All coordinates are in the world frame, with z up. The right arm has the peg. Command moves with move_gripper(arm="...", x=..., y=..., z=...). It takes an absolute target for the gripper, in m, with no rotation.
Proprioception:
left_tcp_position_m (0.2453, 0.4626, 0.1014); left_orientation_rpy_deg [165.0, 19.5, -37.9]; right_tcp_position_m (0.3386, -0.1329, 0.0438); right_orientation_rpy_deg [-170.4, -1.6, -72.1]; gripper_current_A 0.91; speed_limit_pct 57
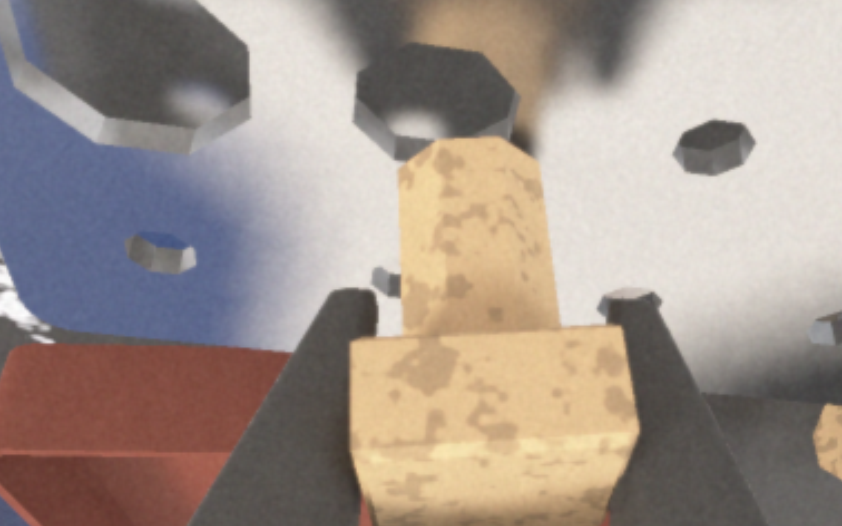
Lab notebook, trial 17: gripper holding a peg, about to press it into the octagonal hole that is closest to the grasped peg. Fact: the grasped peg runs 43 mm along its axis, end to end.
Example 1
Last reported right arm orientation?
[-170.4, -1.6, -72.1]
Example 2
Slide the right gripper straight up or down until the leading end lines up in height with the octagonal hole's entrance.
move_gripper(arm="right", x=0.3386, y=-0.1329, z=0.0413)
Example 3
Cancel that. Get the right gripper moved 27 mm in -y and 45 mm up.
move_gripper(arm="right", x=0.3386, y=-0.1599, z=0.0888)
